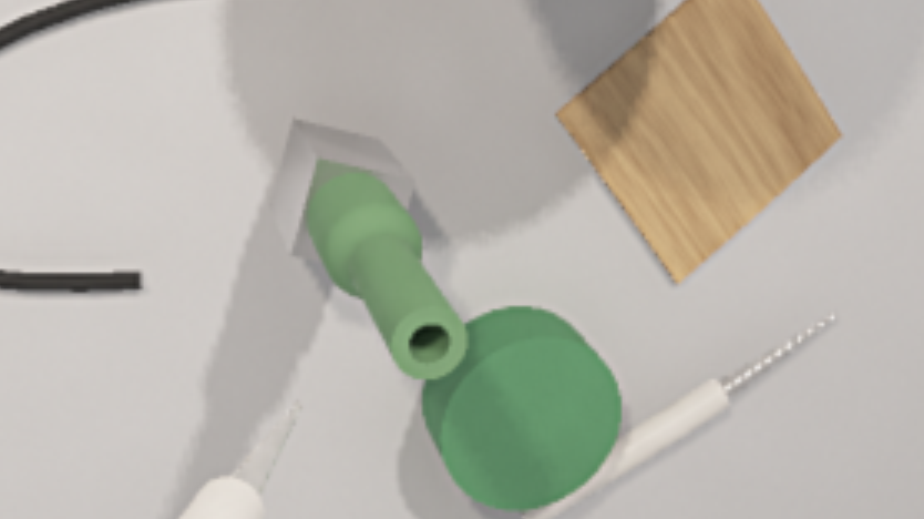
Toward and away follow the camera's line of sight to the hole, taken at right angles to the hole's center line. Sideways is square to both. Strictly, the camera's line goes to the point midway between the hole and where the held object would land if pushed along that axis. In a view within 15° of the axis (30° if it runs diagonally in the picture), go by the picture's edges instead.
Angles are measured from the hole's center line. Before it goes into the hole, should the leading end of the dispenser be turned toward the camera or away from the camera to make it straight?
toward
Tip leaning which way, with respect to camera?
Away from the camera.
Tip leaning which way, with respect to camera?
Away from the camera.
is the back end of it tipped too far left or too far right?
left
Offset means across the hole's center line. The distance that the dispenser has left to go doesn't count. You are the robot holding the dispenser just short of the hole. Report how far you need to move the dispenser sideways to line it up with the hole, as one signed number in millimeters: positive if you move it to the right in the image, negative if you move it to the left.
+27 mm
